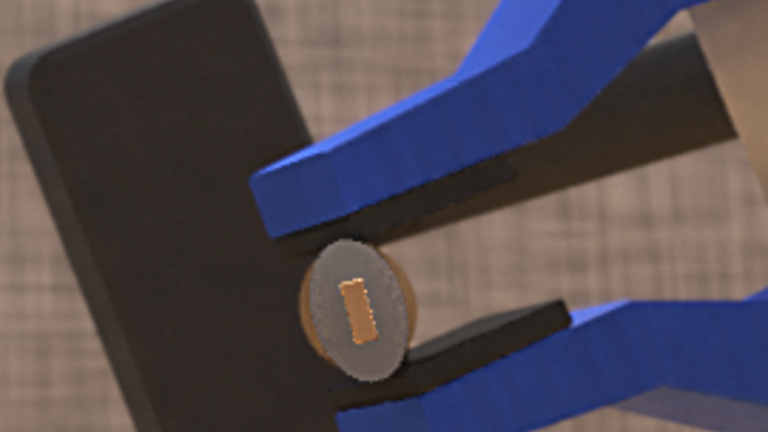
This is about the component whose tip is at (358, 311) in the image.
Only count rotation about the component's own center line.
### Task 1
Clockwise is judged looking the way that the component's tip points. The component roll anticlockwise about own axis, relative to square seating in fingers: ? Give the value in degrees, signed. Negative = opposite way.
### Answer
5
